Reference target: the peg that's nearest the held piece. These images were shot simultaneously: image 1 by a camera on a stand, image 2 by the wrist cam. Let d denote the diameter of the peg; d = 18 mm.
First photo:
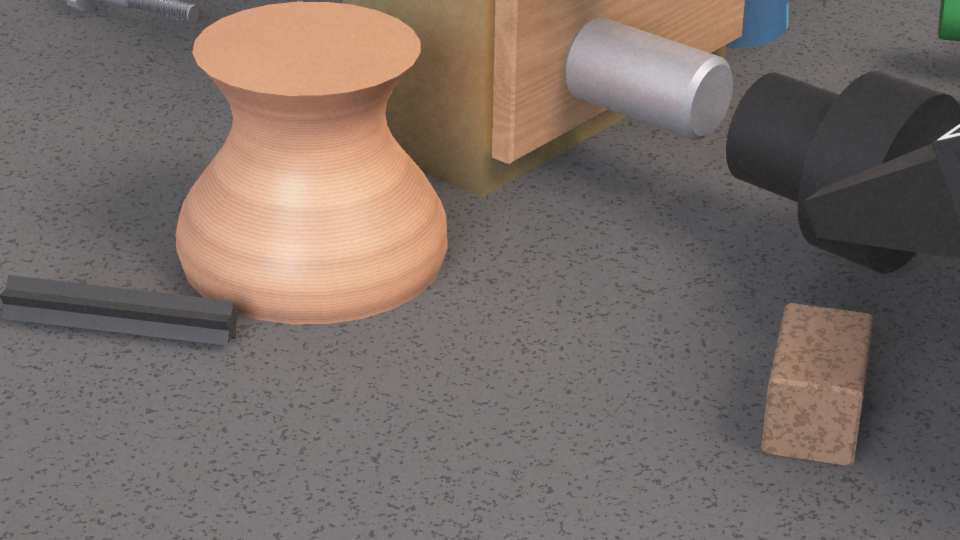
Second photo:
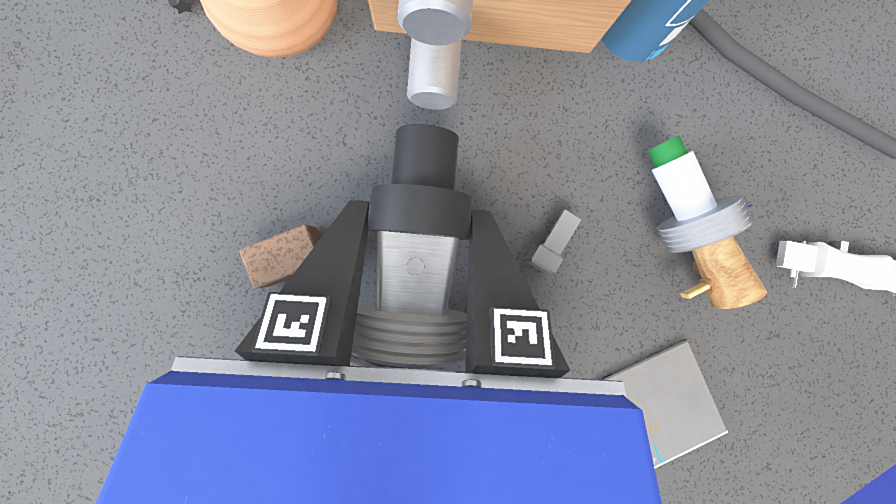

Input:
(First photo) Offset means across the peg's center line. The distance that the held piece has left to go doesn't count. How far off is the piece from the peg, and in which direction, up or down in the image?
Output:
1.8 mm down
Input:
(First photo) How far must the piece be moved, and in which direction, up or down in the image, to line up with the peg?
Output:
1.8 mm up
